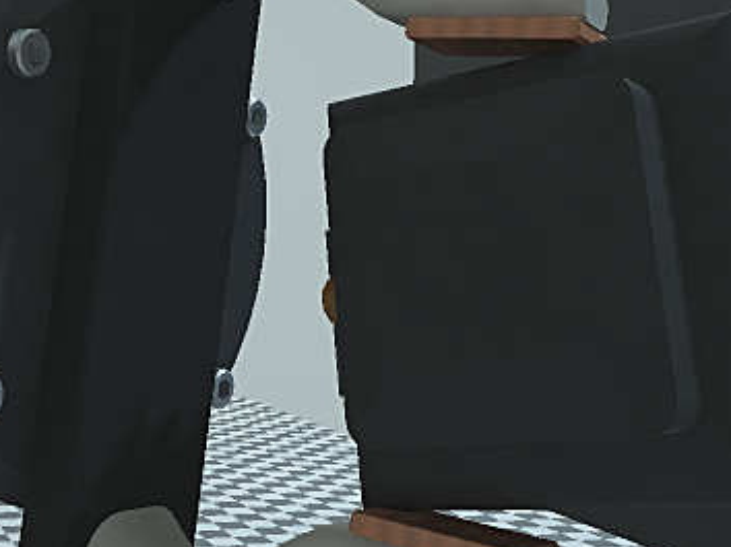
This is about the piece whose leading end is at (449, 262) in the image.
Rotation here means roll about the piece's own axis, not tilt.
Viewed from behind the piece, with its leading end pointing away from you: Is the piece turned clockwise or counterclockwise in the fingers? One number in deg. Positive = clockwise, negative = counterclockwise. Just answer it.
13
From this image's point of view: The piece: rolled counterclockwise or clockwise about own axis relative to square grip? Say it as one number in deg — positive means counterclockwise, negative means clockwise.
13
